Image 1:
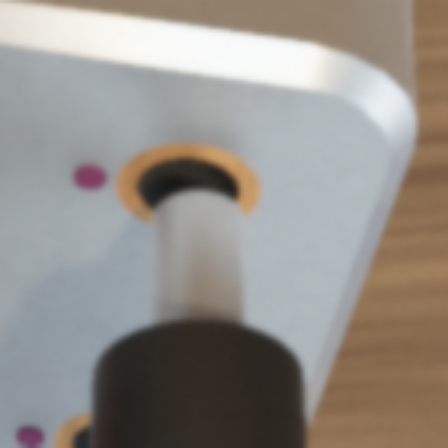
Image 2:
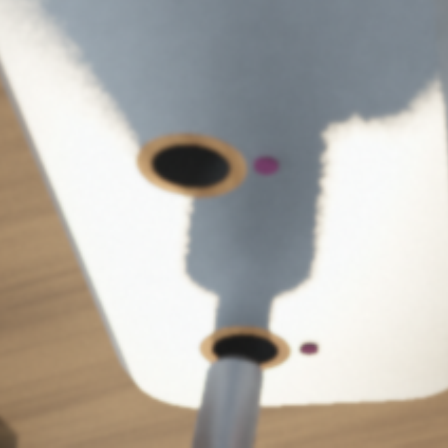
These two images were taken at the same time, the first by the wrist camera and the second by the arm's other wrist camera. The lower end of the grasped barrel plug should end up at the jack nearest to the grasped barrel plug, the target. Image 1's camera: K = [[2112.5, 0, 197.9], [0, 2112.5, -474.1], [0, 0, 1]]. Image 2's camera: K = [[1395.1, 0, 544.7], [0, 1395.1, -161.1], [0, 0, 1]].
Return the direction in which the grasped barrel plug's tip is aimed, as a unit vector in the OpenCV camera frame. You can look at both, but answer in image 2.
[0.00, -0.68, 0.74]
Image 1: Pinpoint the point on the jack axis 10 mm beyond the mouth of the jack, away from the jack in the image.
(180, 340)
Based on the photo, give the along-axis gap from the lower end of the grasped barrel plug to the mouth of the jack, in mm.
1.4 mm
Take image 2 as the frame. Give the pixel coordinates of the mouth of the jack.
(245, 349)
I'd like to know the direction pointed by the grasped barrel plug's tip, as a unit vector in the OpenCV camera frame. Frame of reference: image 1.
[0.00, -0.60, 0.80]
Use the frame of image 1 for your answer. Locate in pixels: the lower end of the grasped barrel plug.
(198, 208)
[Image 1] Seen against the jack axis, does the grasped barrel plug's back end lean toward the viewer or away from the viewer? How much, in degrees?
0°
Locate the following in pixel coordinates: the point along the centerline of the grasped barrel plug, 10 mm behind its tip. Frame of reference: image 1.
(198, 363)
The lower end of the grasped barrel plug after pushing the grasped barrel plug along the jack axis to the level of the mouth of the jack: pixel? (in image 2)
(238, 351)
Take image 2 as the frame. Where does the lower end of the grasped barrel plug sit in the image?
(236, 365)
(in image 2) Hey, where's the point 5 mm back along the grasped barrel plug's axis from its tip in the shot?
(227, 418)
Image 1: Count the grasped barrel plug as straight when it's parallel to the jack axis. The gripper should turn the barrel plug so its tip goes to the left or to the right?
So the tip goes to the right.
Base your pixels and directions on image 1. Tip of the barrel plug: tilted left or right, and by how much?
Left by 2°
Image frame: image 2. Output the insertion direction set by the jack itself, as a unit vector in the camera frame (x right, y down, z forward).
[-0.04, -0.67, 0.74]
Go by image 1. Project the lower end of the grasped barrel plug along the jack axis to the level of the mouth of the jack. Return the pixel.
(199, 188)
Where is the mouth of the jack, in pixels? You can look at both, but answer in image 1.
(188, 188)
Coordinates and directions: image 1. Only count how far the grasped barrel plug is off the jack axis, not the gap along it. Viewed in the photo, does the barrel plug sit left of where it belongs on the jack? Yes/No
No
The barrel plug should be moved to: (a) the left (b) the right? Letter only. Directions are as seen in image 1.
a
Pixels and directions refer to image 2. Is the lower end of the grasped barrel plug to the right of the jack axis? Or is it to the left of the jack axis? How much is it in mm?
Left, 0.6 mm
